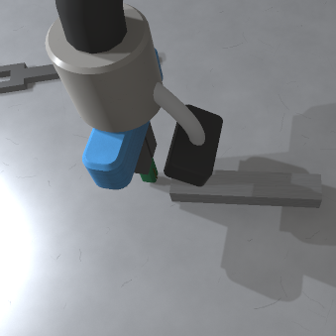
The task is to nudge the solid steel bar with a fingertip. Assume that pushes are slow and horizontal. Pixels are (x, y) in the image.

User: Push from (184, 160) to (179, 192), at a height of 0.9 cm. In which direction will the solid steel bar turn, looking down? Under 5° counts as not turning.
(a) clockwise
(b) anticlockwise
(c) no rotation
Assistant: b

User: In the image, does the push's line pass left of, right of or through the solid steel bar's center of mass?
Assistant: Left of it

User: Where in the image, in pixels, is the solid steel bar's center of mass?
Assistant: (245, 188)

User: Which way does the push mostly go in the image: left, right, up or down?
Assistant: down
